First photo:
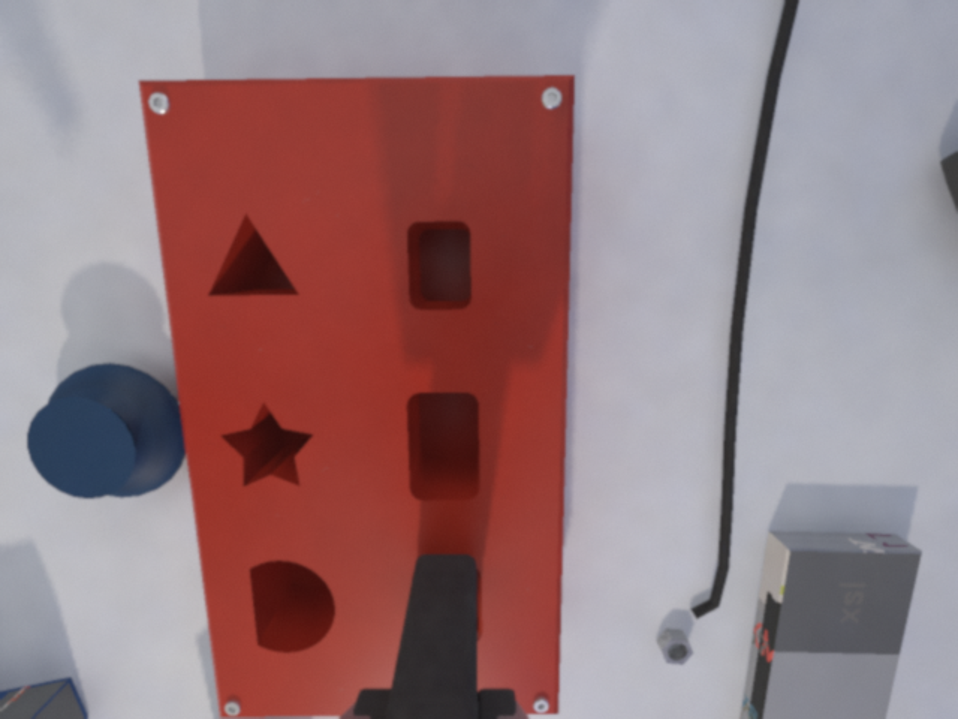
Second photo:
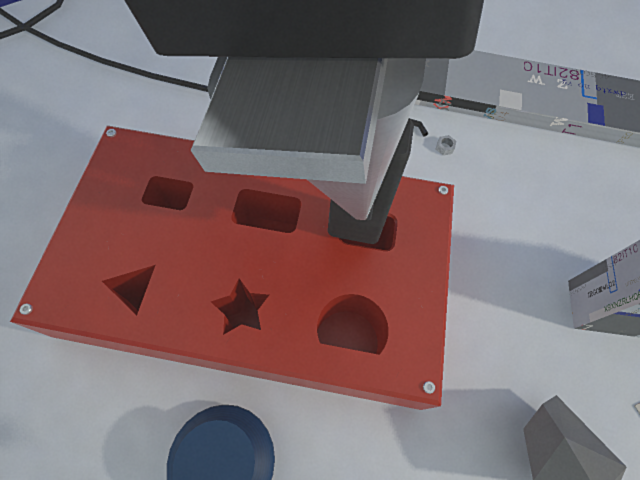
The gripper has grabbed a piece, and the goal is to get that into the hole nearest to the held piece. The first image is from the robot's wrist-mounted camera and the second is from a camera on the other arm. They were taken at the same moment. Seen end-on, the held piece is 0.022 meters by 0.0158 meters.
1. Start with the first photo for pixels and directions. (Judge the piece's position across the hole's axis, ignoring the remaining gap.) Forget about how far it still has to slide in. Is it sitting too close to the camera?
Yes
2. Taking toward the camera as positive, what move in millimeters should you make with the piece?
-5.9 mm
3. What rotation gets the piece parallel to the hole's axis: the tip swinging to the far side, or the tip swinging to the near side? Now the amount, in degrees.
0°
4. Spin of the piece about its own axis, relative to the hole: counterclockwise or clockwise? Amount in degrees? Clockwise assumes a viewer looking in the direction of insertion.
1° clockwise
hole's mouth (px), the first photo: [447, 605]
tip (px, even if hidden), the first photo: [446, 589]
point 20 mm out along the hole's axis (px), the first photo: [443, 664]
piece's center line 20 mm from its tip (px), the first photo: [441, 645]
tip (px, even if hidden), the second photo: [354, 225]
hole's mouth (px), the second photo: [368, 228]
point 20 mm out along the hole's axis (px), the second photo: [374, 206]
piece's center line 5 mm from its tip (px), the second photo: [355, 219]
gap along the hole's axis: 1.3 mm
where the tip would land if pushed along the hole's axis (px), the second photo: [354, 226]
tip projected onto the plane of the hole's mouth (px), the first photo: [446, 586]
